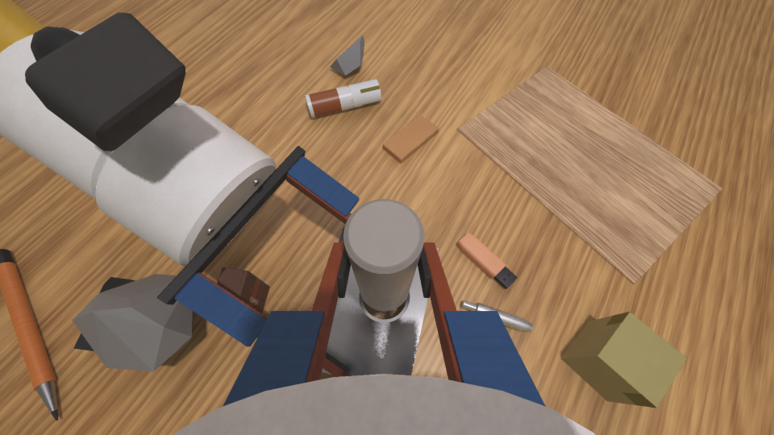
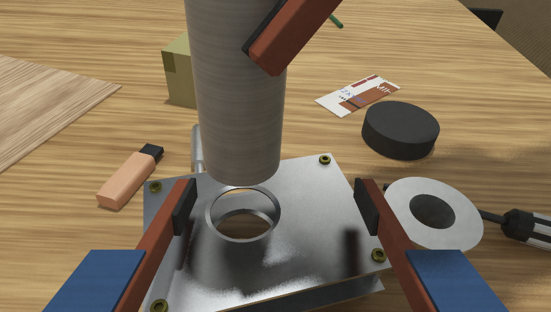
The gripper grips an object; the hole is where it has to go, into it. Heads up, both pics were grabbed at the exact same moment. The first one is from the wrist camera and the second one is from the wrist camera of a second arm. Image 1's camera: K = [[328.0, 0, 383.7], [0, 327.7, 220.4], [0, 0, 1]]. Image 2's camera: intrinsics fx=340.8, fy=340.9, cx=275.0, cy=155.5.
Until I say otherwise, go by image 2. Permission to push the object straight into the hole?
Yes. It's lined up and straight, so slide it straight in.
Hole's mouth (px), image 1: (384, 296)
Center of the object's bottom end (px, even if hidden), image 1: (384, 286)
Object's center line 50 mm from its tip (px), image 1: (384, 259)
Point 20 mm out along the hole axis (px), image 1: (384, 289)
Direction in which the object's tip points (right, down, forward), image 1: [0.00, 0.41, 0.91]
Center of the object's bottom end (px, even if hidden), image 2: (242, 163)
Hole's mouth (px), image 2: (243, 210)
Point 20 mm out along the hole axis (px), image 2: (242, 178)
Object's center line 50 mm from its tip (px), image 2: (239, 35)
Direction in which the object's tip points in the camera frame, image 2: [-0.05, 0.74, 0.67]
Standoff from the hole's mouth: 28.2 mm
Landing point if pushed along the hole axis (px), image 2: (243, 210)
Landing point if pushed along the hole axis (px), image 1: (384, 296)
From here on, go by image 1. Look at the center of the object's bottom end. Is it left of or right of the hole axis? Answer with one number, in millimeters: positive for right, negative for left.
0.0
